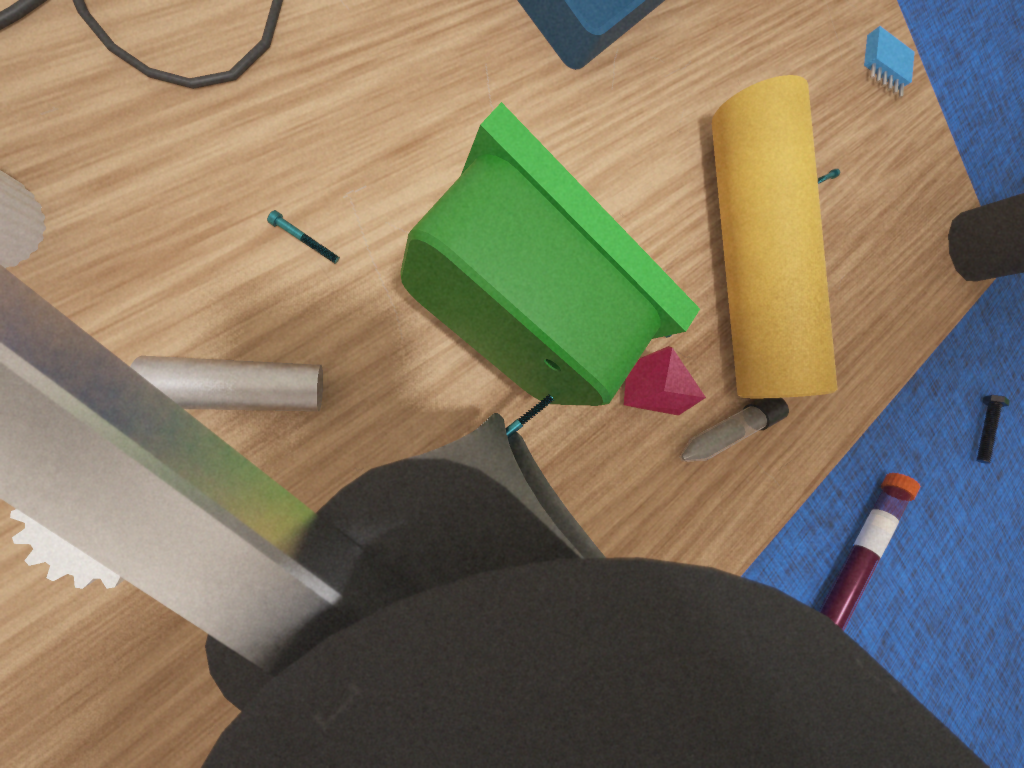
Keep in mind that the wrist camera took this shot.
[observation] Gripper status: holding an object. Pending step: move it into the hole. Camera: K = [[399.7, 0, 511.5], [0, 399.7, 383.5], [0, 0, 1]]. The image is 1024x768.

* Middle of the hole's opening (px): (552, 365)
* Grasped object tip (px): (551, 397)
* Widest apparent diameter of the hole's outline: 17 px
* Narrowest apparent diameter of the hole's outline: 6 px
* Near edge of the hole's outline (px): (553, 362)
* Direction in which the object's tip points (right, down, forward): [0.78, -0.63, 0.00]
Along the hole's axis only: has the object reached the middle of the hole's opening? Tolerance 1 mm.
Yes
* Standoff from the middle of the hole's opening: 0.6 mm
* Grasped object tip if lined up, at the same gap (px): (550, 367)
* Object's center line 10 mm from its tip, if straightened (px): (532, 424)
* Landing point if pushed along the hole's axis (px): (552, 395)
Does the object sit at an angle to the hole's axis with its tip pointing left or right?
Right
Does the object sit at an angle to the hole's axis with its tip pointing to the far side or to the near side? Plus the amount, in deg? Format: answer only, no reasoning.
12° to the near side
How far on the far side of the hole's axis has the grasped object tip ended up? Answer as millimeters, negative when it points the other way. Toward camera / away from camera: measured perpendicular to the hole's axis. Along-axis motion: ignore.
22.6
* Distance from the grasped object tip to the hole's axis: 23.1 mm
